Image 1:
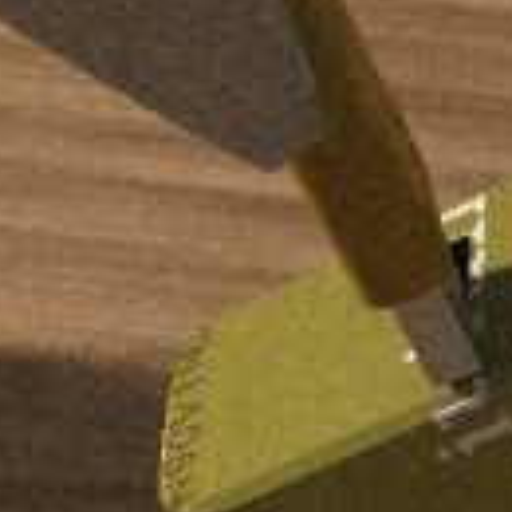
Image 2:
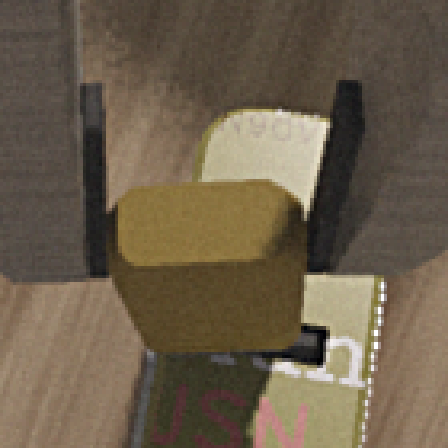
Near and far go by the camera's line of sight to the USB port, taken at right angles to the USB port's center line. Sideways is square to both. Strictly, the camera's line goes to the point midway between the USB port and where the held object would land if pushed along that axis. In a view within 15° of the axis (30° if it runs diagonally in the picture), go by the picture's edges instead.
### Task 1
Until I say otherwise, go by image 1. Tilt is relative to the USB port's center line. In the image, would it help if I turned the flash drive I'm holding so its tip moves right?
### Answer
Yes

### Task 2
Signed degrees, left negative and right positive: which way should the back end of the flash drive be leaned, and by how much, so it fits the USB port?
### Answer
-10°

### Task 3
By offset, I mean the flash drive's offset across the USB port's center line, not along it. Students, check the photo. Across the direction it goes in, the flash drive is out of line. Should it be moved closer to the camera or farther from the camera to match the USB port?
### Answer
Farther

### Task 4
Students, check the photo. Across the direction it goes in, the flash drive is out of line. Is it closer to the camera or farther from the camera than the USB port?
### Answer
Closer

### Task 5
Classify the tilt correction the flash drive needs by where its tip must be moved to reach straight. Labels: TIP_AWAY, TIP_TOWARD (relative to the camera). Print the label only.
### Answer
TIP_TOWARD

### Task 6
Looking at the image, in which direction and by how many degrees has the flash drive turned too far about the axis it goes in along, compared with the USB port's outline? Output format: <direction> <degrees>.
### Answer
counterclockwise 12
